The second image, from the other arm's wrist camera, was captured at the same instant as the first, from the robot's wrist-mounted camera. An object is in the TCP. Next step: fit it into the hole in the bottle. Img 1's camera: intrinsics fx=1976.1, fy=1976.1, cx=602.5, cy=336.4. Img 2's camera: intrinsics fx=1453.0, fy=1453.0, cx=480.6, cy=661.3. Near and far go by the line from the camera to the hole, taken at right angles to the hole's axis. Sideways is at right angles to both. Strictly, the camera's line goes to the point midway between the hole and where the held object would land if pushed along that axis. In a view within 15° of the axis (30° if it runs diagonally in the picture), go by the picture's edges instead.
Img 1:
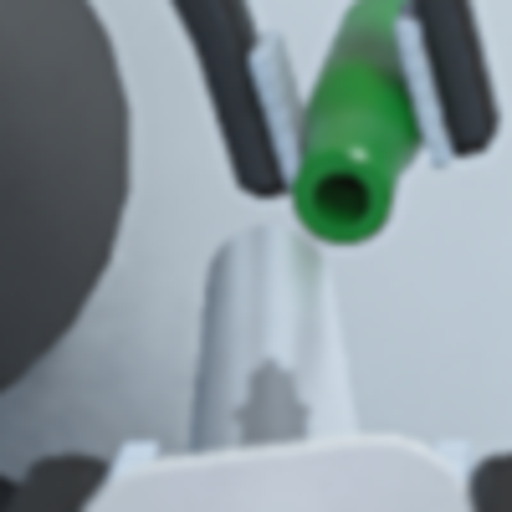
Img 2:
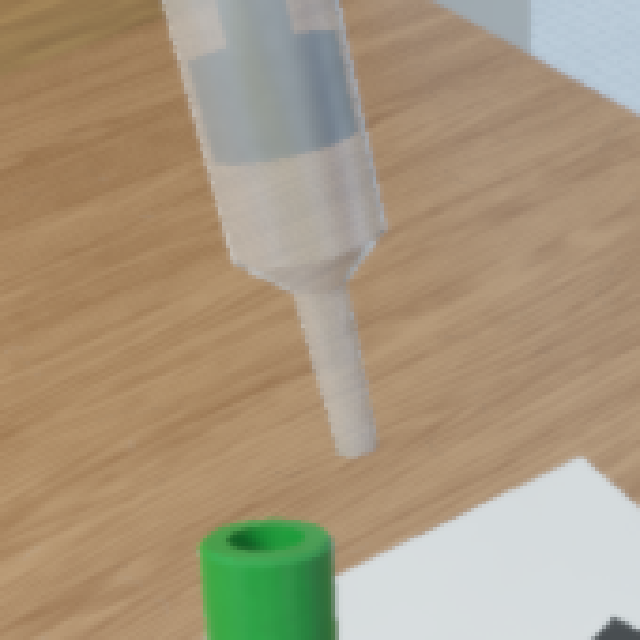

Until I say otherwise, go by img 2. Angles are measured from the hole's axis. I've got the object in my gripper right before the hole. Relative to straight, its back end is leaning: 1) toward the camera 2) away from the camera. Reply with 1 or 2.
1
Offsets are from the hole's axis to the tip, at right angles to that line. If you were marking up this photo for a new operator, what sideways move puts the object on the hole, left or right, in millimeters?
Left, 7.1 mm
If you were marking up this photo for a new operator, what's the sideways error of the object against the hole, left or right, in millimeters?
Right, 7.1 mm
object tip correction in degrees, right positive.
-11
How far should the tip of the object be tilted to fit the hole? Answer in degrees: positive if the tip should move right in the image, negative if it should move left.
-11°
